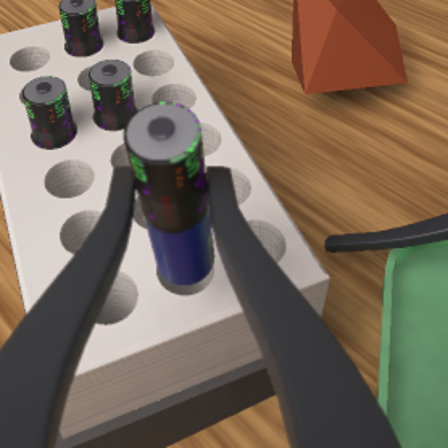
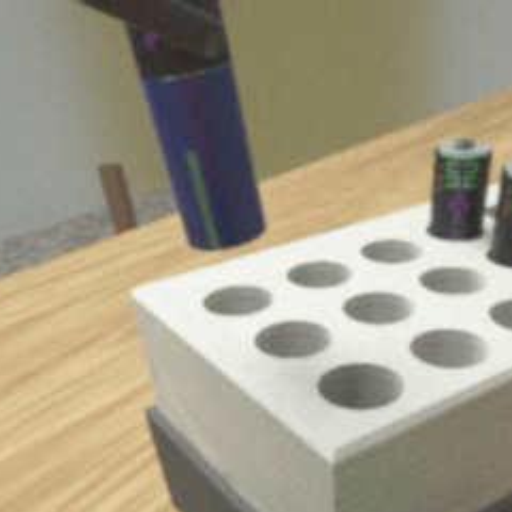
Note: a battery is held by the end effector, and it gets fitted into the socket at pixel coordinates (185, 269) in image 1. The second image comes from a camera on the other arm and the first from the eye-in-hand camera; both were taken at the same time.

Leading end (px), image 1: (185, 257)
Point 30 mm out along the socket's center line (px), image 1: (182, 200)
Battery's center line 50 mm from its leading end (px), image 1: (161, 130)
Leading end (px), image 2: (228, 237)
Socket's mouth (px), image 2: (293, 338)
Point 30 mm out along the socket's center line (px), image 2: (282, 178)
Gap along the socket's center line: 21.5 mm
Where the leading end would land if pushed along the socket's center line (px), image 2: (242, 347)
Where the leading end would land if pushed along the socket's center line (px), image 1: (187, 304)
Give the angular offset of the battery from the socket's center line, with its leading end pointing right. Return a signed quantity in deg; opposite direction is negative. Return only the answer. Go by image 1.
3.7
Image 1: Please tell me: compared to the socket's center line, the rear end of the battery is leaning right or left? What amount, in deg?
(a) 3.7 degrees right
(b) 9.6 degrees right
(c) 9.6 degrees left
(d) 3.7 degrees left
d
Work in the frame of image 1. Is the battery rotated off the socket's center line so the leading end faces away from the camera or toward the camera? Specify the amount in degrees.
Away, 6.6 degrees
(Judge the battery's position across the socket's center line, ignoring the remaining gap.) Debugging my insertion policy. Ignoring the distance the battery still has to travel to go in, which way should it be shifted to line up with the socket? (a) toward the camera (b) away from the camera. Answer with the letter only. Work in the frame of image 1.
b
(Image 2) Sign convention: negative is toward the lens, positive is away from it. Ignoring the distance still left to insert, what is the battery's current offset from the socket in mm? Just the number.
-1.9
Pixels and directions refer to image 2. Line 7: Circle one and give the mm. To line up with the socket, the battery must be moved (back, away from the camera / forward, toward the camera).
Back, away from the camera, 1.9 mm
